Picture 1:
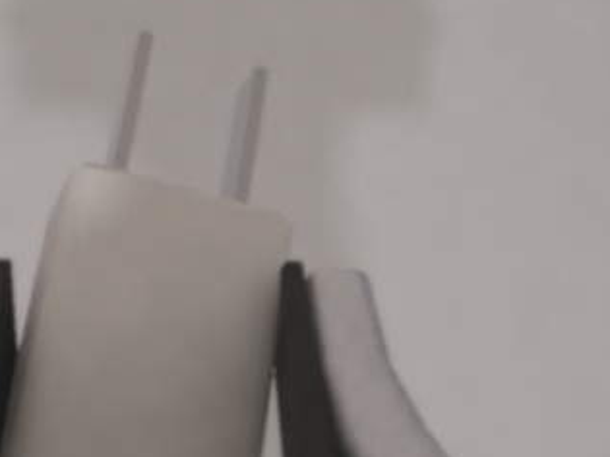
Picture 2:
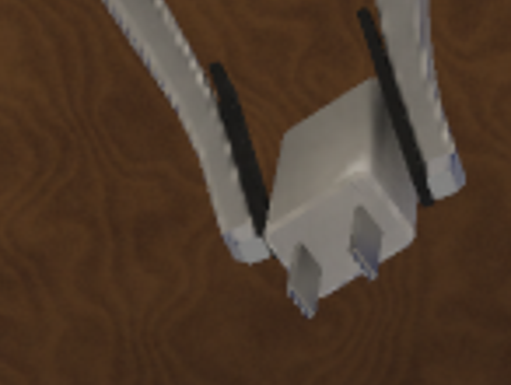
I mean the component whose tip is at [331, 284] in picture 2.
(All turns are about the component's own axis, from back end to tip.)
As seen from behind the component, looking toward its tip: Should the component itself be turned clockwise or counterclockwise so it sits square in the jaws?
counterclockwise

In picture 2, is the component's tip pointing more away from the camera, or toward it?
toward

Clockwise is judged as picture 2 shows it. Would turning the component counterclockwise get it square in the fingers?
no

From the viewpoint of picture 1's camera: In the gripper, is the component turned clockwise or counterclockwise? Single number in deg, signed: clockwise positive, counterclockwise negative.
17

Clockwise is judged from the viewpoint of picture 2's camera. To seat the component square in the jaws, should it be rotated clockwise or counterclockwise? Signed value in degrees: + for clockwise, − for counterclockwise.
17
